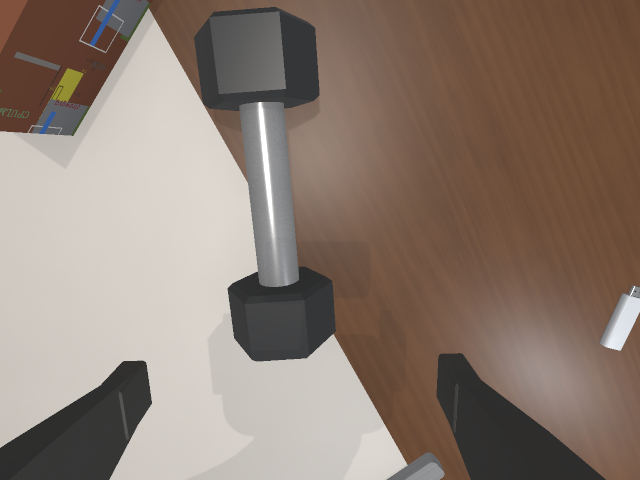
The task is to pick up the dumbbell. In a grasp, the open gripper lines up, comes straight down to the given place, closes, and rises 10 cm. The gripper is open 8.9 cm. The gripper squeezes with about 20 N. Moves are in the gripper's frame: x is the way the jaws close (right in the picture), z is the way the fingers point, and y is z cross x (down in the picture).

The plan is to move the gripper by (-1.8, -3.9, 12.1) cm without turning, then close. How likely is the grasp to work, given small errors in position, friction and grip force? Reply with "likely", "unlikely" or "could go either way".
likely
